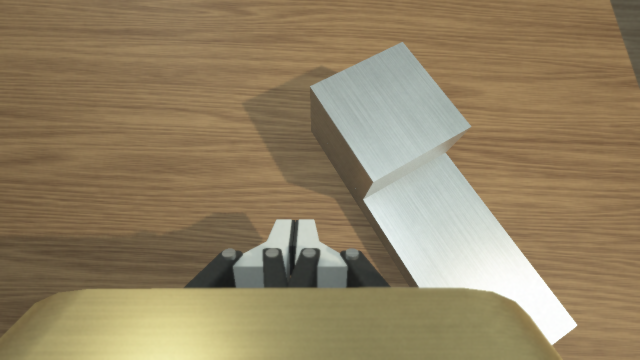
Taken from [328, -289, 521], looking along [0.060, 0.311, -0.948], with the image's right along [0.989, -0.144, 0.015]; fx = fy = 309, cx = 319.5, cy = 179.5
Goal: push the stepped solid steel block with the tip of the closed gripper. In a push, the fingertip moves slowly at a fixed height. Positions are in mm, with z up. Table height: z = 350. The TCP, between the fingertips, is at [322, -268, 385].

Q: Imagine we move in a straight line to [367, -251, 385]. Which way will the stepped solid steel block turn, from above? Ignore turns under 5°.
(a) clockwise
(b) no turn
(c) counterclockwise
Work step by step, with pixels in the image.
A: The push goes from [295, 234] to [387, 185].
In the image, it goes mostly right.
The center of mass is at [408, 178]. Projected to the push's height, it's at [419, 166].
The push's line passes through the center of mass.
Pushing right, through the center of mass, slides it with almost no turn.
Answer: b

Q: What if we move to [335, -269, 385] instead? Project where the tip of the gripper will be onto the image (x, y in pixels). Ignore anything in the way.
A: [325, 232]

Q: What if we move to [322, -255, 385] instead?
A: [292, 206]

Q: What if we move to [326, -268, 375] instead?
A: [304, 236]

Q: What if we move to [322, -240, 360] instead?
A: [292, 189]
